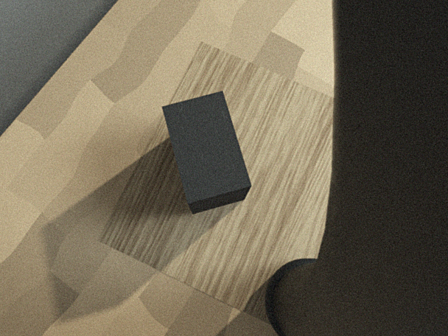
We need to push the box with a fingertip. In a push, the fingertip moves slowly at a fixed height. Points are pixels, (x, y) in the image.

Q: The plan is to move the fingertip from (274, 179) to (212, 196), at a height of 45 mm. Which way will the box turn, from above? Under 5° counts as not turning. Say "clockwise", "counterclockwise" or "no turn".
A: clockwise
